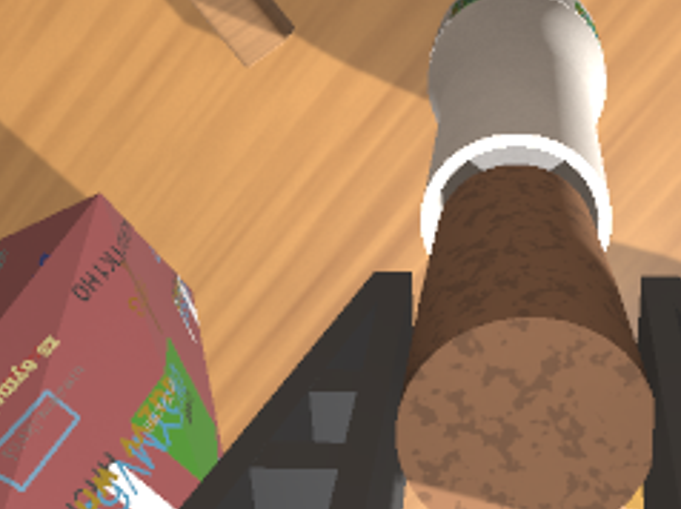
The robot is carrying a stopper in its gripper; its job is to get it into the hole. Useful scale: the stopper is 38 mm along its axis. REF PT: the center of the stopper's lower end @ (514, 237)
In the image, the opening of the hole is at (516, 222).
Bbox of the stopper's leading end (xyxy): [436, 164, 592, 307]
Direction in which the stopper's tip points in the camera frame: [-0.04, -0.26, 0.96]
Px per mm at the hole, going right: 7.7
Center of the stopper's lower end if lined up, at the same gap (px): (516, 275)
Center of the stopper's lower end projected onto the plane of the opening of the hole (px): (515, 187)

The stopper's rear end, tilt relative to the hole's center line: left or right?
Right

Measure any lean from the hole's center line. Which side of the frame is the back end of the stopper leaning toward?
Right

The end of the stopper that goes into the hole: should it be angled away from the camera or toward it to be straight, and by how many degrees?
Toward the camera, 2°

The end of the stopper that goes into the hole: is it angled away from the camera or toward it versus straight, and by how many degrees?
Away from the camera, 2°

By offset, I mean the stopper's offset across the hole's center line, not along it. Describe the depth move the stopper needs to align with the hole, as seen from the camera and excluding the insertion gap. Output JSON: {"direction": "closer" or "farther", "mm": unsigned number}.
{"direction": "farther", "mm": 5}

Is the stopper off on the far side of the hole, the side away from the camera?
No
